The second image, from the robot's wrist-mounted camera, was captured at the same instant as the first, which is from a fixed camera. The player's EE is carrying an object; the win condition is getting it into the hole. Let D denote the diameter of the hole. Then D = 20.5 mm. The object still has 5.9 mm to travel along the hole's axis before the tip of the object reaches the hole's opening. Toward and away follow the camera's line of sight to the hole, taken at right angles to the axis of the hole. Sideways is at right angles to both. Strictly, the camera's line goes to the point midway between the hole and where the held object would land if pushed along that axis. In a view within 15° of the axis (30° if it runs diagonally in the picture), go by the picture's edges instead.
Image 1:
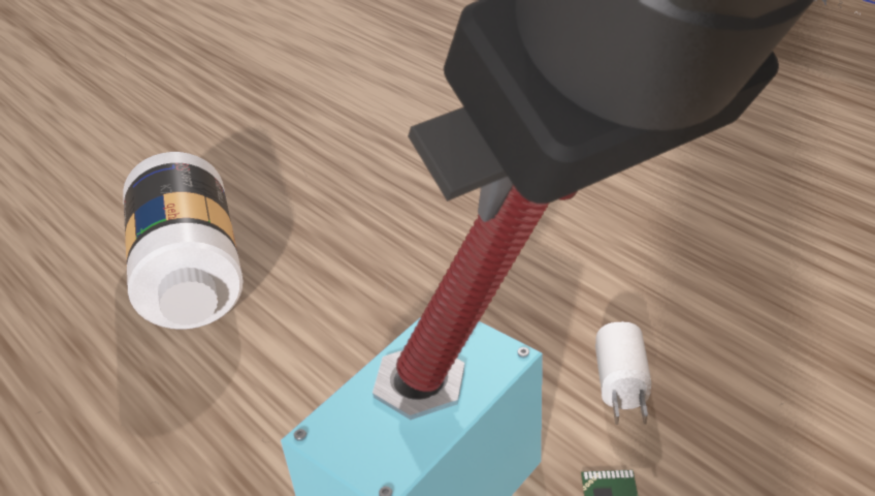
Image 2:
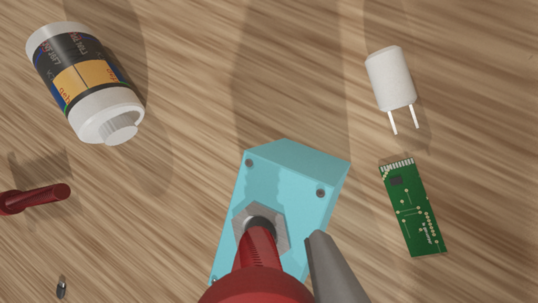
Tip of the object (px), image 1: x=418, y=373
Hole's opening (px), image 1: x=419, y=377
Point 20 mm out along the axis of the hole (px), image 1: x=414, y=341
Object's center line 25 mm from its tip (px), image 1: x=444, y=327
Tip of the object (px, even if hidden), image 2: x=257, y=243
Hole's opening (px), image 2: x=259, y=234
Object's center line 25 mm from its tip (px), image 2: x=257, y=255
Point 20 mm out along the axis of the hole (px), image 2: x=243, y=249
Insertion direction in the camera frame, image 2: [0.38, -0.14, 0.91]
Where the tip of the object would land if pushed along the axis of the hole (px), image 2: x=261, y=239
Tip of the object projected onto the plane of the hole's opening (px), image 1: x=419, y=383
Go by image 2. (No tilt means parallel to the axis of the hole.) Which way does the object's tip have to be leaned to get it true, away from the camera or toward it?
Toward
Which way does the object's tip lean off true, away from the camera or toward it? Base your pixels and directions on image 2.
Away
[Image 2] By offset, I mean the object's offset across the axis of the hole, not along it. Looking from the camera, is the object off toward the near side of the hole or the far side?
Far side
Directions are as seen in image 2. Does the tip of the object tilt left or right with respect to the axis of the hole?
Left
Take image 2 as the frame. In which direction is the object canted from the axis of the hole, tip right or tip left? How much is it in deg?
8° left
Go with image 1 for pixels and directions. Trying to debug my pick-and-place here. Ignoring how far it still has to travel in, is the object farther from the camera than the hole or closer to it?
Closer
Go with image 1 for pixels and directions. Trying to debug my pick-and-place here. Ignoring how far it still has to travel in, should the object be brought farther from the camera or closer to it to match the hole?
Farther
